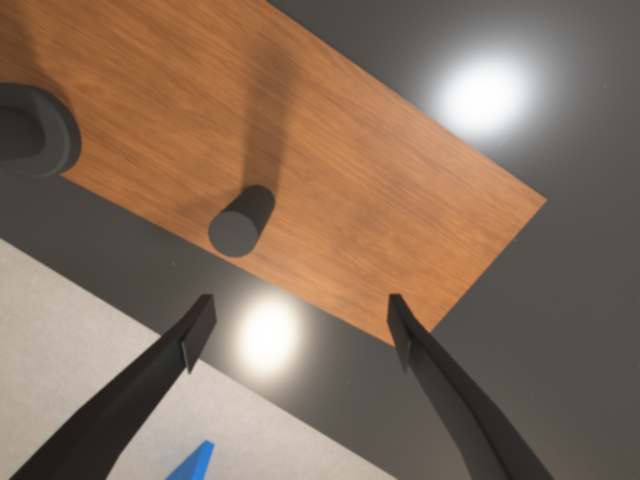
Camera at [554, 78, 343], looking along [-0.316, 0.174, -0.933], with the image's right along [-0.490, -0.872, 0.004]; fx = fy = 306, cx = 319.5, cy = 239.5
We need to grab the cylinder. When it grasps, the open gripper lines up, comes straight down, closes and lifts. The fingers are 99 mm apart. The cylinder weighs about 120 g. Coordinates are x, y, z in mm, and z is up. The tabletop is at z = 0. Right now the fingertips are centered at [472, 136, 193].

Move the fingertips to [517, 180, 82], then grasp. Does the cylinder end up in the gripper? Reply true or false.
true

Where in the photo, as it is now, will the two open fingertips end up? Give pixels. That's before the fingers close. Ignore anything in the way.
[184, 221] and [295, 221]
